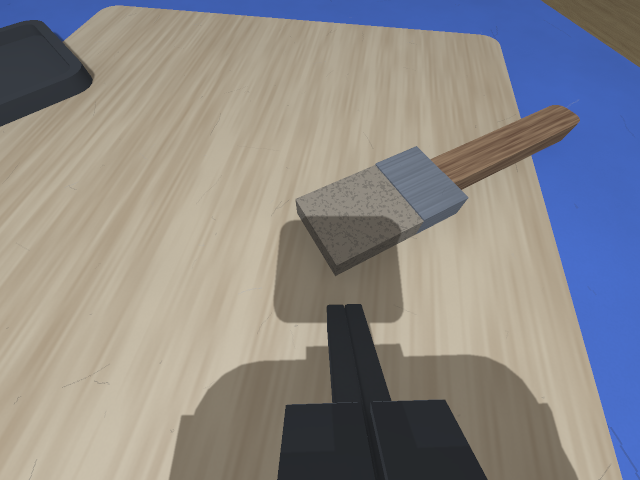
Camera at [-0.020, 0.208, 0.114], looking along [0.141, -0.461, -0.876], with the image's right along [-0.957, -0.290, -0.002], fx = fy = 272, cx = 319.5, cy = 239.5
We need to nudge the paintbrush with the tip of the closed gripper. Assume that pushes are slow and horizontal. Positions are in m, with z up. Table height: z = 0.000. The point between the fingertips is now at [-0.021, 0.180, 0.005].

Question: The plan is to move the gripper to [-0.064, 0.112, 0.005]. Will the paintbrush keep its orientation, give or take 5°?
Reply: Yes
